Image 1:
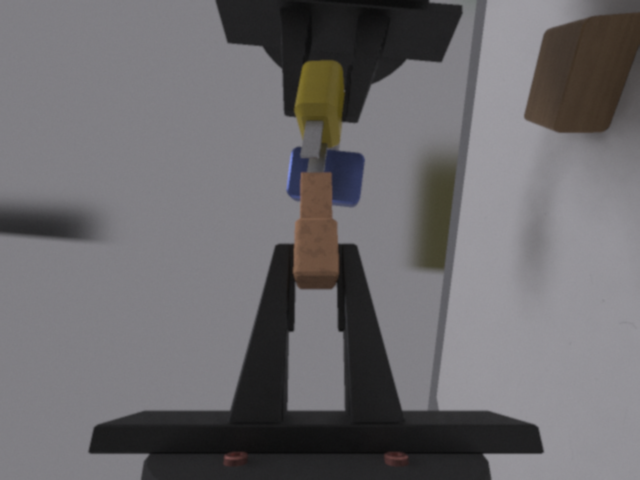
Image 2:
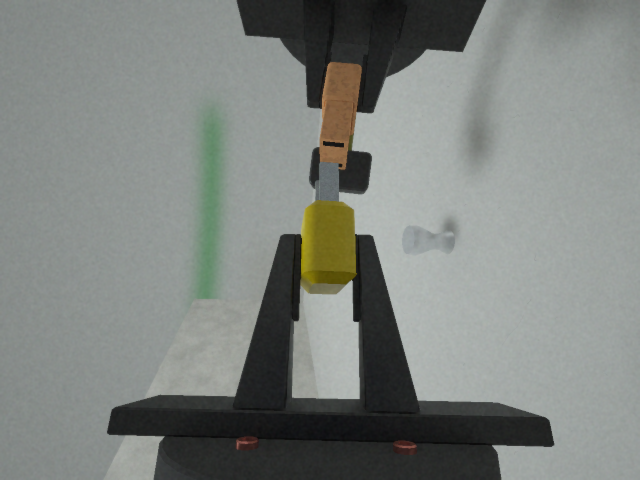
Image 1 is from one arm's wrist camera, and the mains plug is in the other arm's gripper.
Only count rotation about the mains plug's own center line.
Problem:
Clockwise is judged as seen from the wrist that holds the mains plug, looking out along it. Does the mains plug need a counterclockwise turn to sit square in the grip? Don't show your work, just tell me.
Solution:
yes
